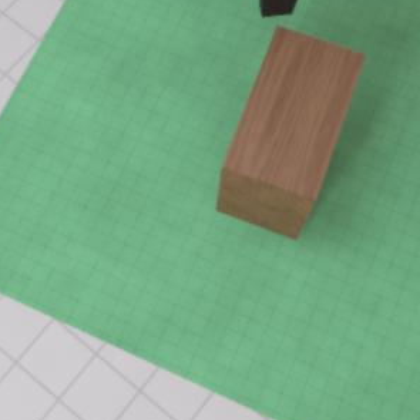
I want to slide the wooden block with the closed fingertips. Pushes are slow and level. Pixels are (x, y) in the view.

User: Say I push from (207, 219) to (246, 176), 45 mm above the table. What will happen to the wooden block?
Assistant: It slides along with almost no turn.
